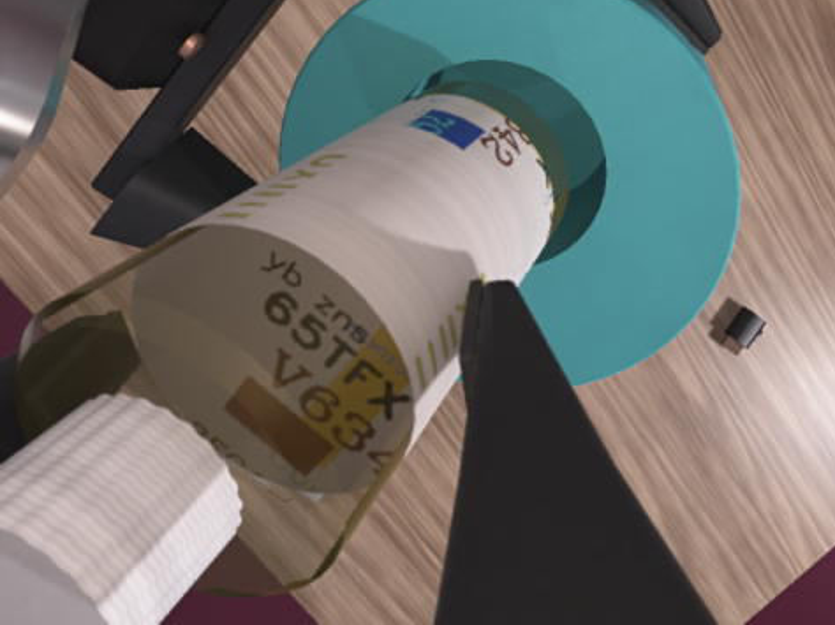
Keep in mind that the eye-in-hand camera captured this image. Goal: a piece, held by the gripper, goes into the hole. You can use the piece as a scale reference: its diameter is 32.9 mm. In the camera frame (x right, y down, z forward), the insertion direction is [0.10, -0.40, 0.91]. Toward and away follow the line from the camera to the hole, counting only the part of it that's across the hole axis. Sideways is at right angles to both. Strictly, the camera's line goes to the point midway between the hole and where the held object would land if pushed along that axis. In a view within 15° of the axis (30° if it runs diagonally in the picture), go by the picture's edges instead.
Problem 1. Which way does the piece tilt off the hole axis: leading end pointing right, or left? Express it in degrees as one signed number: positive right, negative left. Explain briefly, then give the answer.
Leading end at (480, 170)
50 mm back along its center line: (308, 331)
If it were straight, that would be at (382, 338)
The difference has a component of 68.7 px left
At about 9.28 px/mm, that's 68.7 / 9.28 = 7.4 mm
Its back end leans asin(7.4 / 50) = 9° that way, so its leading end points right
=> 9

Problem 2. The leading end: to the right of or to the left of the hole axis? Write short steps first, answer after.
Leading end at (480, 170), hole at (494, 171)
Gap along the axis ≈ 2.7 mm
Pushed straight in, it lands at (483, 165)
Its miss has a component of 12.3 px left
Scale that way ≈ 5.67 px/mm
Offset = 12.3 / 5.67 = 2.2 mm
=> Left

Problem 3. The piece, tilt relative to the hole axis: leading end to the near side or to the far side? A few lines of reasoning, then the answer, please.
If it were straight, the piece would be seen about 25° from end-on
It's seen about 31° from end-on
Its back end leans 31 - 25 = 6° to the far side, so its leading end points to the near side
=> Near side
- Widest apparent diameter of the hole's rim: 225 px
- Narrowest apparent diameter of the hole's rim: 203 px
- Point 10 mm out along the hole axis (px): (483, 193)
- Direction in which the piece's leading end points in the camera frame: [0.27, -0.40, 0.88]
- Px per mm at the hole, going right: 5.7
